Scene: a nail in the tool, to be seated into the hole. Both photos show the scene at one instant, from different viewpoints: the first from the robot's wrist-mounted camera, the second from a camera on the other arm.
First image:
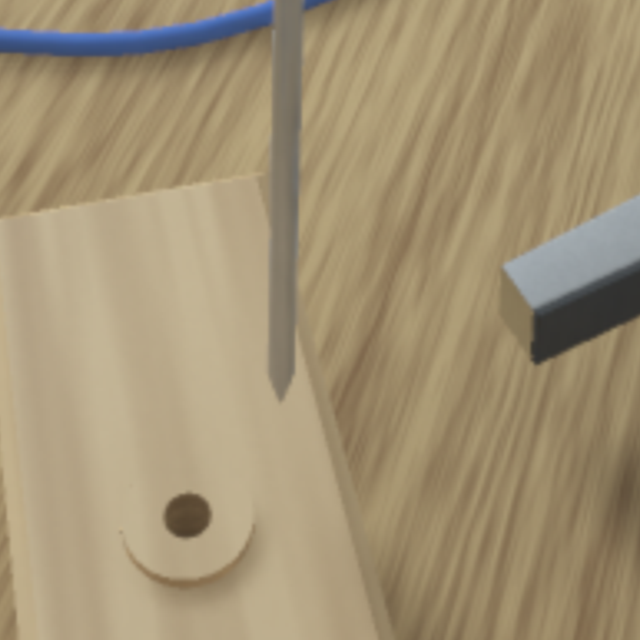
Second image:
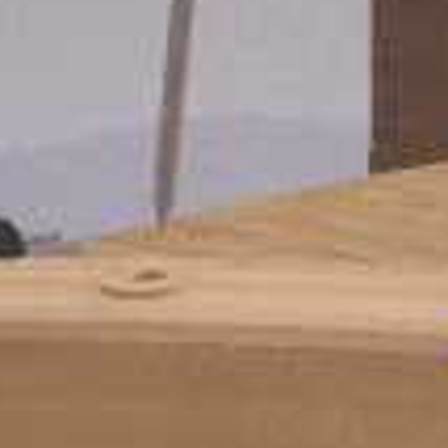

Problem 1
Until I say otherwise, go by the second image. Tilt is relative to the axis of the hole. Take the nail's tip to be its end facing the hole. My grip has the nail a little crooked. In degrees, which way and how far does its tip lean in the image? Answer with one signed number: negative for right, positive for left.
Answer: 6.9°
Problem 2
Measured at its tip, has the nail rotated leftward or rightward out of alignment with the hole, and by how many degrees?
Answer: Leftward, 6.9°
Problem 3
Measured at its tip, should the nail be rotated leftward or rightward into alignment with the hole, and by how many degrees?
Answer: Rightward, 6.9°
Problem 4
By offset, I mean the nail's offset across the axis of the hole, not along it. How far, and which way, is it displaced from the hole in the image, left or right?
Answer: 1.7 mm right
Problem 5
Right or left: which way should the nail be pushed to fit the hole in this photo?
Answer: It should be pushed to the left.
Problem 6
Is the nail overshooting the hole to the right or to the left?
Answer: right
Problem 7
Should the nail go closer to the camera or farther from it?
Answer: Farther
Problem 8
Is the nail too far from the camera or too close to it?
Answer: Too close to the camera, by 10.8 mm.
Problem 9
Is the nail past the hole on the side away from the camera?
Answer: No
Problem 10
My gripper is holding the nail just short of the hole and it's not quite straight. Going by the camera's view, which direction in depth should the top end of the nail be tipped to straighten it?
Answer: Away from the camera
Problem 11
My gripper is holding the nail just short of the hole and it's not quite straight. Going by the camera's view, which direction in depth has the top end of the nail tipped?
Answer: Toward the camera
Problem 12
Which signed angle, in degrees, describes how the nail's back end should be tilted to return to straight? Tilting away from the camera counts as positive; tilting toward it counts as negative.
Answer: +5.0°
